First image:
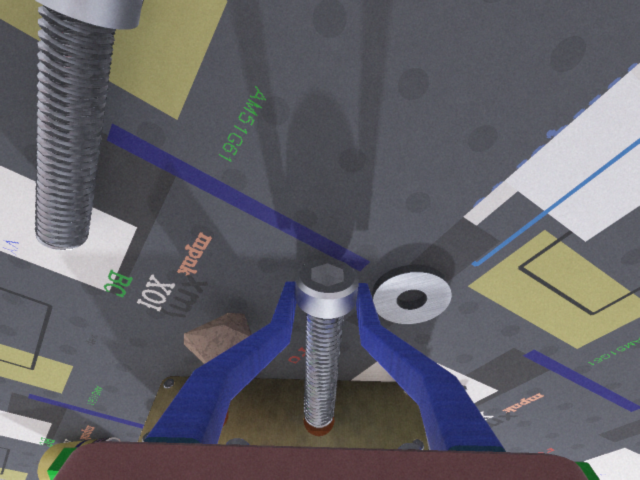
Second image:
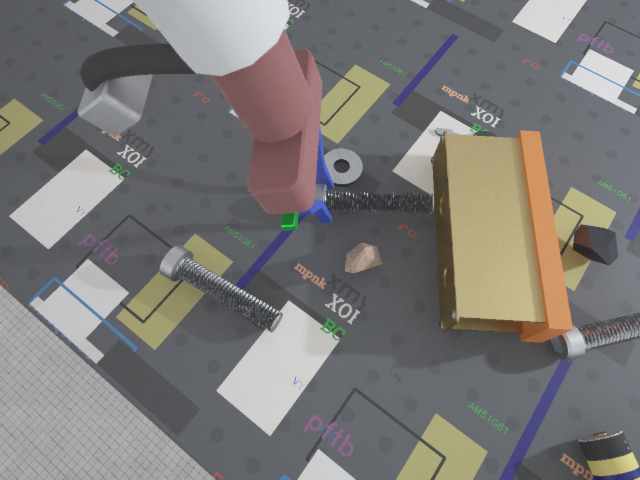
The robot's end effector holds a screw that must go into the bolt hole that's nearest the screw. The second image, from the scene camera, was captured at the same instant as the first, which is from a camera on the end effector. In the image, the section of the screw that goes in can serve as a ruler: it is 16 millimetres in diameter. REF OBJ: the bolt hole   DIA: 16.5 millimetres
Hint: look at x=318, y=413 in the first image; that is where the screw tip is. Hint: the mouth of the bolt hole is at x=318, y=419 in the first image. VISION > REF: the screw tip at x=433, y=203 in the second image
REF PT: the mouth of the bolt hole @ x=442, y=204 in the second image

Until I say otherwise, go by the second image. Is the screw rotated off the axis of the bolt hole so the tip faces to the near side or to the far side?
near side
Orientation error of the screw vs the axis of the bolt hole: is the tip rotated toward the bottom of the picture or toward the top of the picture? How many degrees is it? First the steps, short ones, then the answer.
Tip at x=433, y=203
50 mm back along its center line: x=365, y=201
If it were straight, that would be at x=366, y=199
The difference has a component of 1.9 px toward the bottom of the picture
At about 1.34 px/mm, that's 1.9 / 1.34 = 1.4 mm
Its rear end leans asin(1.4 / 50) = 2° that way, so its tip points toward the top of the picture
=> 2° up
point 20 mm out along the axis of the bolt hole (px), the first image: x=318, y=401
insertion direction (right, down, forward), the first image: [-0.01, 0.79, 0.61]
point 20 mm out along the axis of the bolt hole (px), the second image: x=415, y=202
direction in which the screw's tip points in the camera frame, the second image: [0.99, 0.04, -0.13]
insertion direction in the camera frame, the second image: [1.00, 0.06, -0.01]
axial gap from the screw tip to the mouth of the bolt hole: 6.9 mm
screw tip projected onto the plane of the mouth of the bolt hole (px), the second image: x=442, y=204
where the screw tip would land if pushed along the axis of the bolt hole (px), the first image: x=318, y=419
